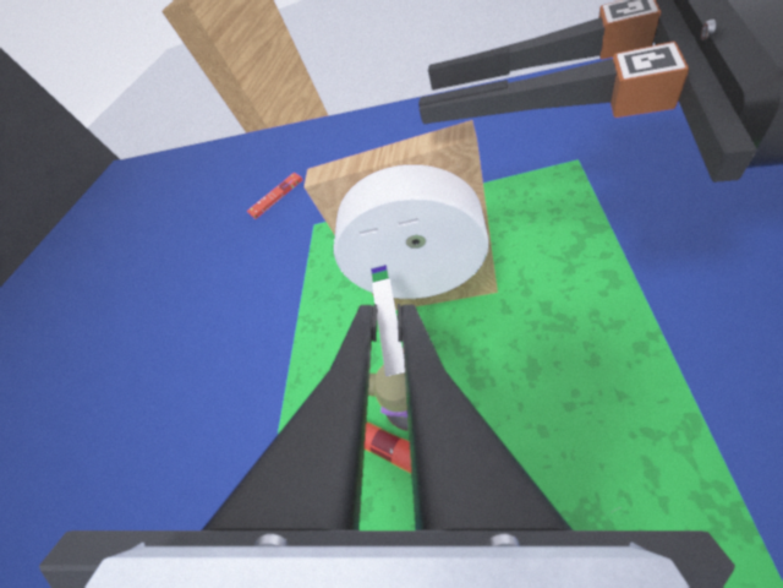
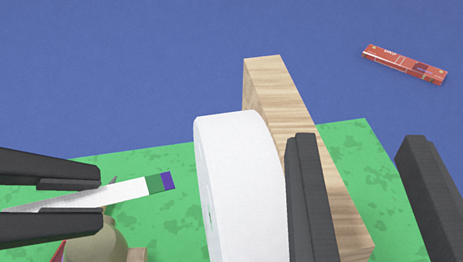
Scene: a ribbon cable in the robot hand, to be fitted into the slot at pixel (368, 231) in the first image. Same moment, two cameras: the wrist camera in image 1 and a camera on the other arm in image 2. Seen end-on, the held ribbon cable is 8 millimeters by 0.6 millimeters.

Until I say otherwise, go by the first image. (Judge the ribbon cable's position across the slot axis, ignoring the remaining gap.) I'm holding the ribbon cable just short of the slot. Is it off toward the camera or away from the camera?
It's off away from the camera.
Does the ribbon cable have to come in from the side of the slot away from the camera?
Yes
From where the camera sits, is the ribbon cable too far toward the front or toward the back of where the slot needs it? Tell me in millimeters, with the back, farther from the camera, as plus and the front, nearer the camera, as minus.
+12 mm
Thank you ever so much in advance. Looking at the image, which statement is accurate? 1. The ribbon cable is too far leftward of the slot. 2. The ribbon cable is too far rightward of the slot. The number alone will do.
2
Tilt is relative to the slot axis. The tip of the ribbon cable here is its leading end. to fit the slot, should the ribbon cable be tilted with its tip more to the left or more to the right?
right
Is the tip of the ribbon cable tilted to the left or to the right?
The tip is tilted to the left.
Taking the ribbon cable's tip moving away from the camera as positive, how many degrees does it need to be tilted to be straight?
-8°
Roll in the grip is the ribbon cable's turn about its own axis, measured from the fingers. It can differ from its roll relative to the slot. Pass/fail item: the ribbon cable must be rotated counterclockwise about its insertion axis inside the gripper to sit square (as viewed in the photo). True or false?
False
